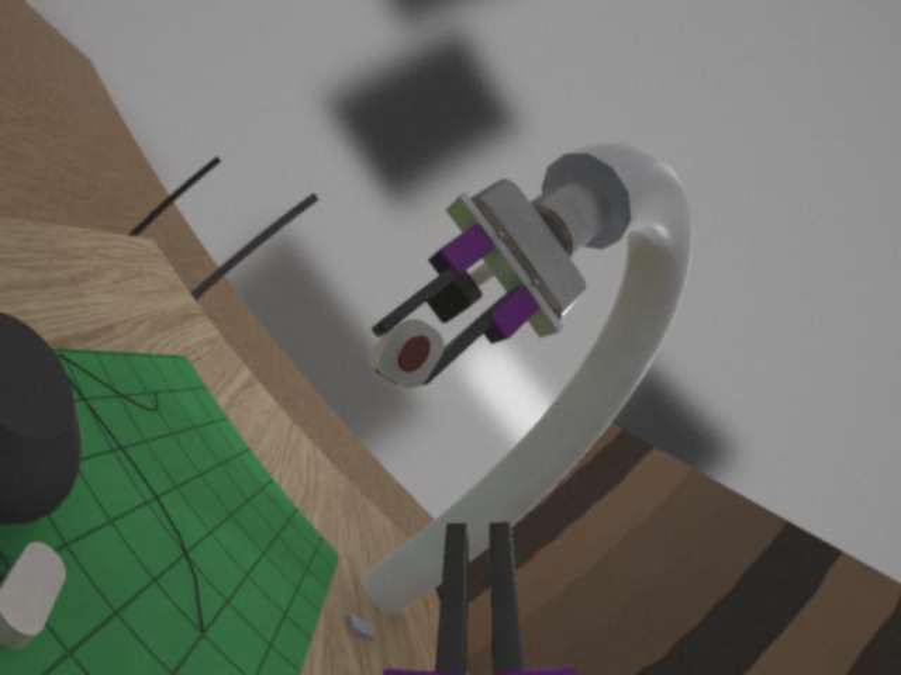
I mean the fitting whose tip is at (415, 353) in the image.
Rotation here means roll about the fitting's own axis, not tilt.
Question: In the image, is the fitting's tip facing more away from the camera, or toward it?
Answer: toward
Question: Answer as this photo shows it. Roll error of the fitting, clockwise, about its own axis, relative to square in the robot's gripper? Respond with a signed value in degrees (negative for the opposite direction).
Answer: -19
